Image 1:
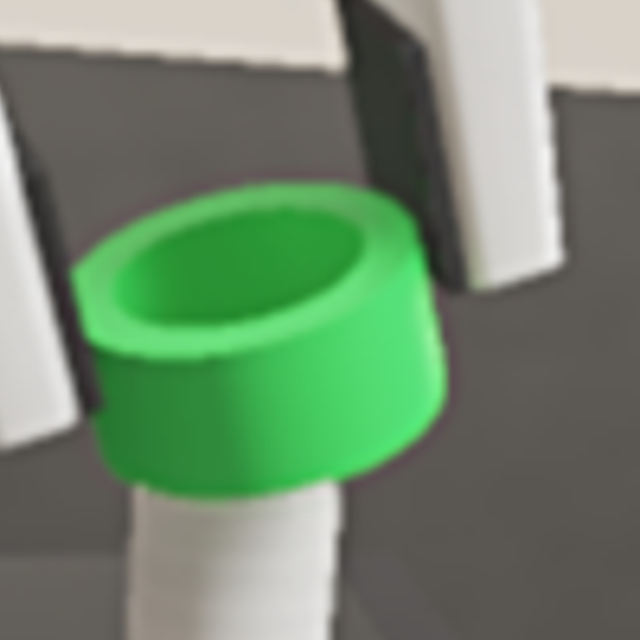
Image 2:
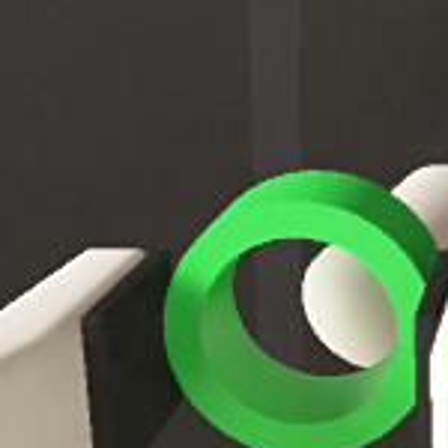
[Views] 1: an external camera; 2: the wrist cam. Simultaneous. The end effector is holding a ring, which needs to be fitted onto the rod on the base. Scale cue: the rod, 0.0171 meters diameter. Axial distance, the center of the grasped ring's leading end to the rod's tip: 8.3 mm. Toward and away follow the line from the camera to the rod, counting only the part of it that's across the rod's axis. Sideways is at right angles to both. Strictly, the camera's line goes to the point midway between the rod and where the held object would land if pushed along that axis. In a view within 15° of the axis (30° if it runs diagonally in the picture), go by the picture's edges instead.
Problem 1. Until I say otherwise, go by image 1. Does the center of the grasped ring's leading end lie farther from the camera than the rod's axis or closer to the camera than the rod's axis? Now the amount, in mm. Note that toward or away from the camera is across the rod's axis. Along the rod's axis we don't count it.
closer, 5.9 mm
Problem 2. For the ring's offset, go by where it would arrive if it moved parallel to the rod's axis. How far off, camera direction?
5.9 mm too close to the camera.
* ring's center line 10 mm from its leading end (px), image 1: (246, 306)
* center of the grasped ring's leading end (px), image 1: (269, 412)
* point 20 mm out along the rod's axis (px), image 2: (282, 390)
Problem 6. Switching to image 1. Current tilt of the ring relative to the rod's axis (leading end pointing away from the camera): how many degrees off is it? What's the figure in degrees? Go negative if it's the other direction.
14
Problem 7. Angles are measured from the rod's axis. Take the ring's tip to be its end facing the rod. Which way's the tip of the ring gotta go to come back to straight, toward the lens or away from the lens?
Toward
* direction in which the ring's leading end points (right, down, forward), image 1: [0.24, 0.85, 0.48]
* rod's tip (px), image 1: (236, 486)
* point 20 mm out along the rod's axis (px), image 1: (251, 257)
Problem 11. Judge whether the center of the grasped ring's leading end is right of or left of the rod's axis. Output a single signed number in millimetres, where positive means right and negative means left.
2.4
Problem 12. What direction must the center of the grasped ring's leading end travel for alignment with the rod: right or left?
left
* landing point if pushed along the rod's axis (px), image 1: (263, 508)
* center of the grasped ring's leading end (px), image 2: (324, 291)
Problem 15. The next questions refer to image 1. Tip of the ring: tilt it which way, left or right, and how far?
14° to the left
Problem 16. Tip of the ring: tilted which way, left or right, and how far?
14° to the right
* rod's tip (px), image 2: (365, 308)
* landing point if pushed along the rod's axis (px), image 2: (357, 260)
